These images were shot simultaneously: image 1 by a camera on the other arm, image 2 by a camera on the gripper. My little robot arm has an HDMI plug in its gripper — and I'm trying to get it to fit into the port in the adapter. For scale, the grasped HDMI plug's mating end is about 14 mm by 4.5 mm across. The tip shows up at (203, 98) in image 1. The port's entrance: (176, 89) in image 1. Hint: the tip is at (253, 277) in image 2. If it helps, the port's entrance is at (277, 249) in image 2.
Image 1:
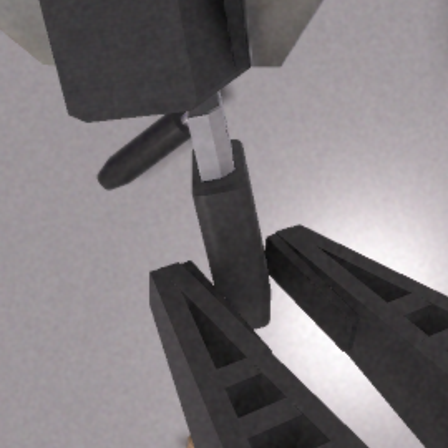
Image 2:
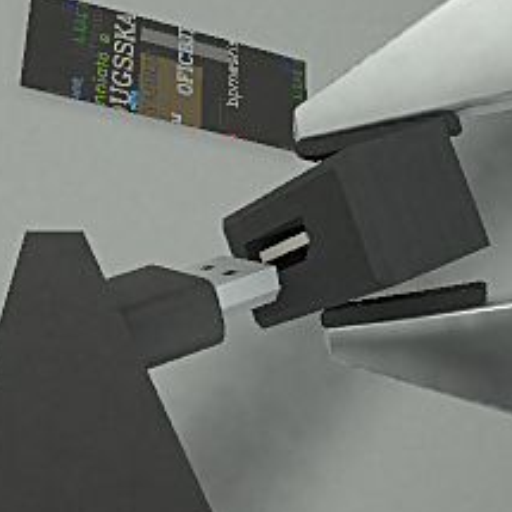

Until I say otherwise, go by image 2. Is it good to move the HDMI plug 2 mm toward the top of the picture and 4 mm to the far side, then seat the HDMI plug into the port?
No. That move goes the wrong way. Tilt the HDMI plug's tail end 6° to the near side, pivoting on its tip. Roll it 16° counterclockwise, as seen from its tail end. Shift the HDMI plug 2 mm toward the top of the picture and 4 mm to the near side. Then push it straight in.
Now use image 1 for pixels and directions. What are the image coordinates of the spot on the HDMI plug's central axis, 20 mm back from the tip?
(233, 234)
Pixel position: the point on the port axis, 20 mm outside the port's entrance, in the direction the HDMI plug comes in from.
(206, 236)
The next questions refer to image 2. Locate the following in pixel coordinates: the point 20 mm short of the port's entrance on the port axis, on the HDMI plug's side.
(131, 299)
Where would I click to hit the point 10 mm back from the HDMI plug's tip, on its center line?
(180, 302)
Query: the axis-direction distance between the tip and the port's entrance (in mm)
2
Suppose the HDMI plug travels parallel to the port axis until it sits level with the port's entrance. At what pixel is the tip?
(268, 272)
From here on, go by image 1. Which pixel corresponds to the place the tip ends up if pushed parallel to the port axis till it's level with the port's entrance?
(200, 81)
